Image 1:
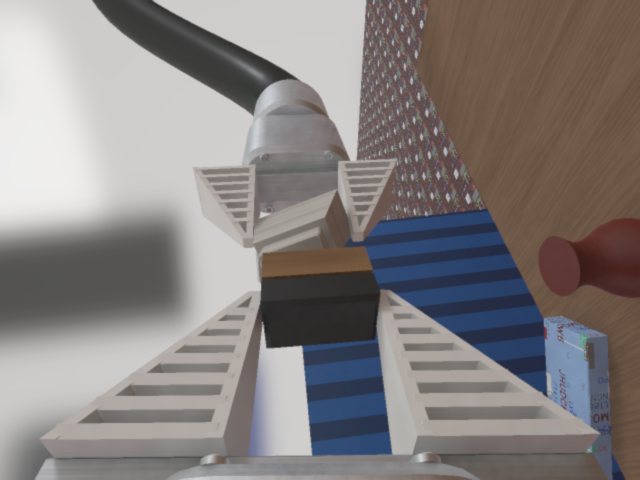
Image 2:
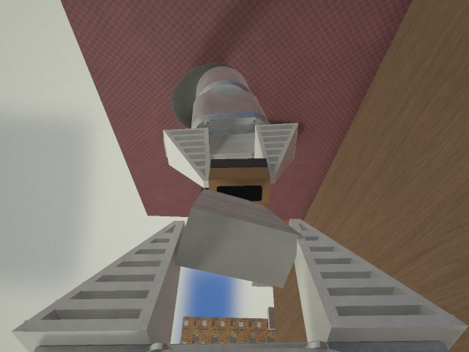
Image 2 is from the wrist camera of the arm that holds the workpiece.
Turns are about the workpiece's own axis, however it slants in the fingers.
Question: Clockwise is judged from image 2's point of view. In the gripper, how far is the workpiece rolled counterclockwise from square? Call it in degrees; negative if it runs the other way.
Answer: -19

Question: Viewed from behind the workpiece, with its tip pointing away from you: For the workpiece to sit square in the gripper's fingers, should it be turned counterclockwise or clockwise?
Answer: Counterclockwise

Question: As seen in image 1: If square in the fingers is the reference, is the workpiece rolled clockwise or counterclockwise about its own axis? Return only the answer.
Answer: Counterclockwise
